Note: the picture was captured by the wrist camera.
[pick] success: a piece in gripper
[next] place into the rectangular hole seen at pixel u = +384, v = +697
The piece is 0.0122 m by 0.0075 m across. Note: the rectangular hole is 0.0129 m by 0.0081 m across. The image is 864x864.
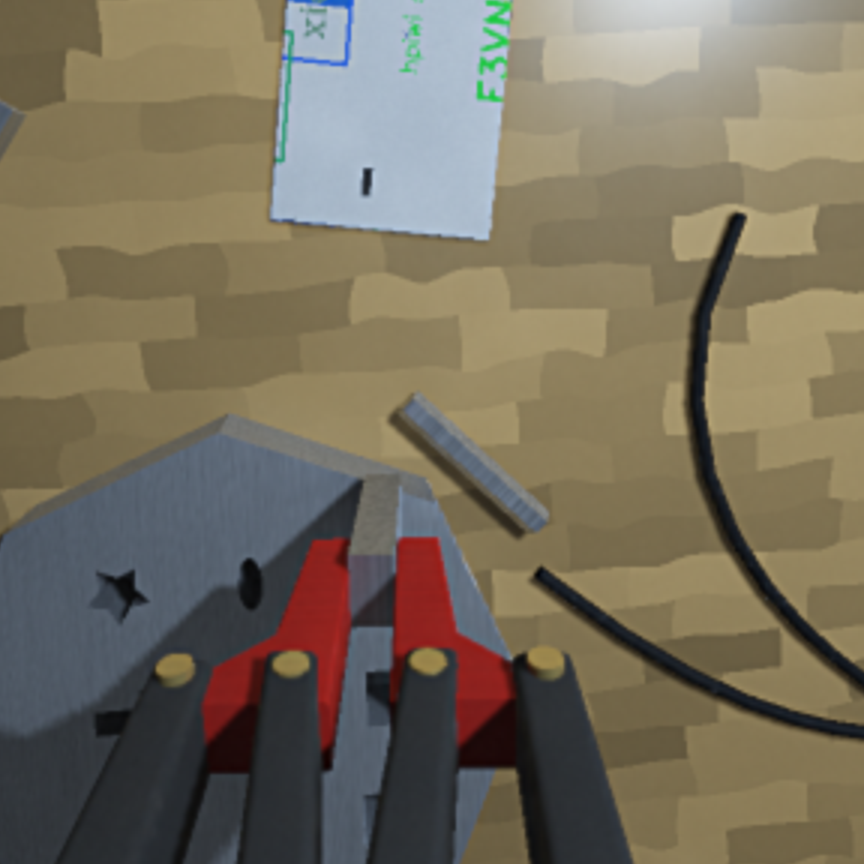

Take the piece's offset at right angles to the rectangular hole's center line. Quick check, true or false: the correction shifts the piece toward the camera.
False
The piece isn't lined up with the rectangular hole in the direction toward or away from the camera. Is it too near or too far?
Too near
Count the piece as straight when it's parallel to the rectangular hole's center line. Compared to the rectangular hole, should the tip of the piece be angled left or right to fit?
Left.
